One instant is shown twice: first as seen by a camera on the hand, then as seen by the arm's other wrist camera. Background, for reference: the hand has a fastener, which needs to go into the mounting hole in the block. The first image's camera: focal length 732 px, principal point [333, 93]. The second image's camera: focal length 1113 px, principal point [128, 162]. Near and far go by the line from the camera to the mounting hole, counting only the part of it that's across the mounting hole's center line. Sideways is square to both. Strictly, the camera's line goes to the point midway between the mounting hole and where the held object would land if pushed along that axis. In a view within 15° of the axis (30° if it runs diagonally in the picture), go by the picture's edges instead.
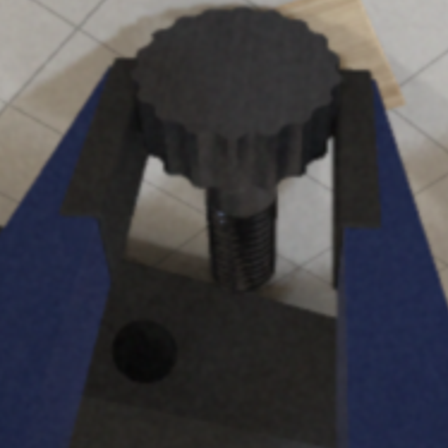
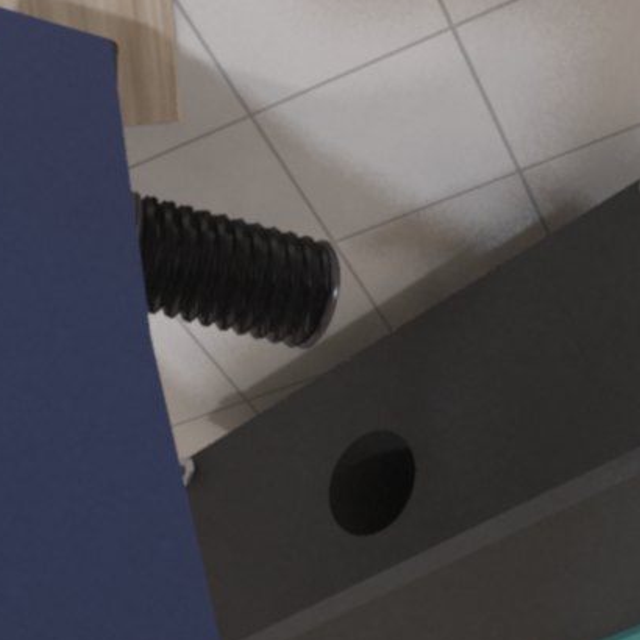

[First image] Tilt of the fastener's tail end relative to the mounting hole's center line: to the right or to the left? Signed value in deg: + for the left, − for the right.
21.0

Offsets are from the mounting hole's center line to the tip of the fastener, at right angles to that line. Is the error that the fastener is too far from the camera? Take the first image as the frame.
Yes

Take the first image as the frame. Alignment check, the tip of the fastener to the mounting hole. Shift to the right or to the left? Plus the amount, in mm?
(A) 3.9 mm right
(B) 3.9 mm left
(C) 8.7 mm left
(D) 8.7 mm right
C

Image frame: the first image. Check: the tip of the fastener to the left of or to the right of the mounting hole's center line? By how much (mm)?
Right, 8.7 mm
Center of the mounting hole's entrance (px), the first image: [145, 350]
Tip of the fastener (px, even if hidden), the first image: [243, 268]
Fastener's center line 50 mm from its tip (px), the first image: [239, 117]
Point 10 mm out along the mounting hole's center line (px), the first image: [157, 331]
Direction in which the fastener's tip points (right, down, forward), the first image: [-0.07, 0.75, 0.66]
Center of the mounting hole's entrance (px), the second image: [370, 481]
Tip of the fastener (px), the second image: [315, 295]
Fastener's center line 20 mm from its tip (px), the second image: [182, 262]
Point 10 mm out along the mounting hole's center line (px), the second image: [326, 456]
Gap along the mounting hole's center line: 25.9 mm
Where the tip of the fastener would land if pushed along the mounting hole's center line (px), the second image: [430, 372]
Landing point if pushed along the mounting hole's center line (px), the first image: [206, 320]

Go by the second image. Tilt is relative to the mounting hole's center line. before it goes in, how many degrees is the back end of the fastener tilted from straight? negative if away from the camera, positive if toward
-14.5°

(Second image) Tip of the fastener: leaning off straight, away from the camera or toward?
Toward

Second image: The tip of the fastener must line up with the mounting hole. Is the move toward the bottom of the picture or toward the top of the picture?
Down

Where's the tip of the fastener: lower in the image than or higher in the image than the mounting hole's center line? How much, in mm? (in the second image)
Higher, 18.5 mm
